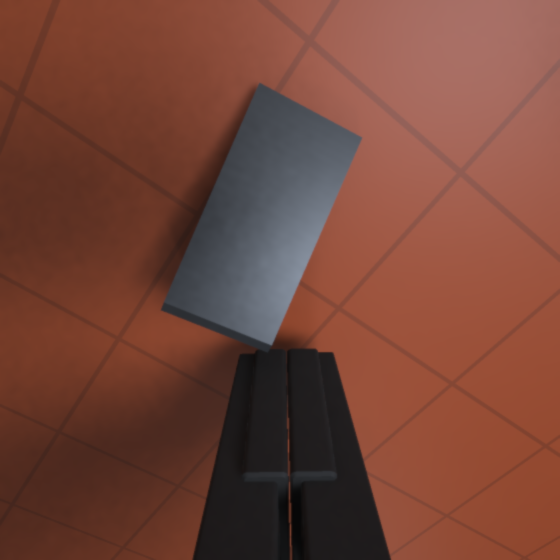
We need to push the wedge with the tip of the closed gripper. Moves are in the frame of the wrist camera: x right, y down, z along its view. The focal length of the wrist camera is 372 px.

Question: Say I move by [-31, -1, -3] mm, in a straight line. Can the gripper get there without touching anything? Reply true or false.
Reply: true
